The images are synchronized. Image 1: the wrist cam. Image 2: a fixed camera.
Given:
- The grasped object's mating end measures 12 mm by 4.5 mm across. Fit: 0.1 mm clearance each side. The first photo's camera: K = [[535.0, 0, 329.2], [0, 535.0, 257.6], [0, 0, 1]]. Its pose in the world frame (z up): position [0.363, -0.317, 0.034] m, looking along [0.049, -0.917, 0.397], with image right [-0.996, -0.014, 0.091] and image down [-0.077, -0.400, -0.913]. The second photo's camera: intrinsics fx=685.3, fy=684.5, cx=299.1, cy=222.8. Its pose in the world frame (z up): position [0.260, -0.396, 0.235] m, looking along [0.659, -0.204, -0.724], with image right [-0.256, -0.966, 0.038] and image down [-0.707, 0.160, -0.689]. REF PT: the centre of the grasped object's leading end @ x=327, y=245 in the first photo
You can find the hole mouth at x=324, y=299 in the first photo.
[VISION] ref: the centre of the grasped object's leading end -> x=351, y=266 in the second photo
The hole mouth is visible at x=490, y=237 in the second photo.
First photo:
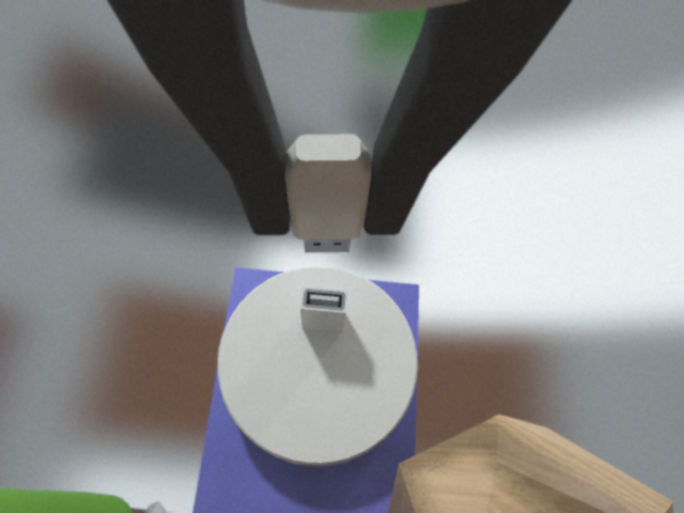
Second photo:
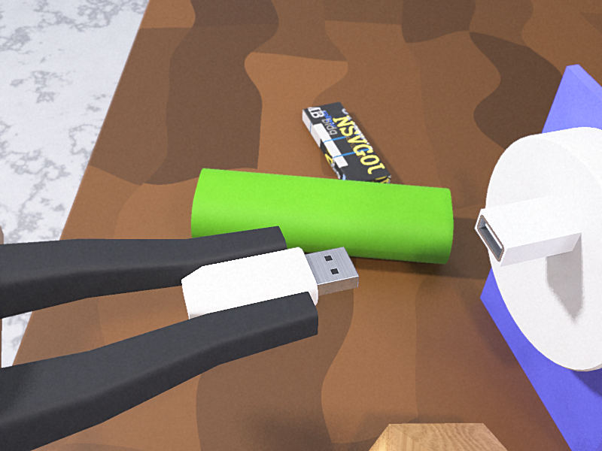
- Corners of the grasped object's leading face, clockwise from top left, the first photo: x=304, y=237, x=349, y=237, x=350, y=252, x=304, y=253
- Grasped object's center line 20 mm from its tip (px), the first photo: x=327, y=209
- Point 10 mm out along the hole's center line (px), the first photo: x=324, y=289
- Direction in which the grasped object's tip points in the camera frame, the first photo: [-0.01, 0.39, 0.92]
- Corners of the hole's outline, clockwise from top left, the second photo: x=482, y=217, x=502, y=248, x=498, y=259, x=478, y=228
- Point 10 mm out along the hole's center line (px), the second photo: x=458, y=244
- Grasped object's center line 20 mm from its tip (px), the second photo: x=279, y=281
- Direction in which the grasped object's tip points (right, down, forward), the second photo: [0.96, -0.18, 0.21]
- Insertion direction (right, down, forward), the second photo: [0.96, -0.19, 0.23]
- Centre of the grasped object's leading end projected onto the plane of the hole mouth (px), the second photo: x=491, y=236
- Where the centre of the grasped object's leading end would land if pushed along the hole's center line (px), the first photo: x=325, y=297

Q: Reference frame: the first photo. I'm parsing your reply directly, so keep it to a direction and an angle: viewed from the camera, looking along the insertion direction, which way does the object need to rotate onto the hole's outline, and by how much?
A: clockwise 6.4°

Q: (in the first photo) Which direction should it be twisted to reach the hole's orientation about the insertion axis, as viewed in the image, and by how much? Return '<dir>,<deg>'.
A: clockwise,6.4

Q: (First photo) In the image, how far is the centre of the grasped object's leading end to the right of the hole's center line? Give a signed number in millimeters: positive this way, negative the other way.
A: 0.2

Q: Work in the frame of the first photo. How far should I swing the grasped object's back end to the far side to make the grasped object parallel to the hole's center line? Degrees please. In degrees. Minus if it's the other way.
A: 0.5

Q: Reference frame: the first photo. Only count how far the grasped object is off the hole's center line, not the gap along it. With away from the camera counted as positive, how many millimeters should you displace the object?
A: -0.7 mm

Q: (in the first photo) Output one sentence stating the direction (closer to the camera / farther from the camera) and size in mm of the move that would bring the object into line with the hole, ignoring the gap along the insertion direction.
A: Move it 0.7 mm closer to the camera.
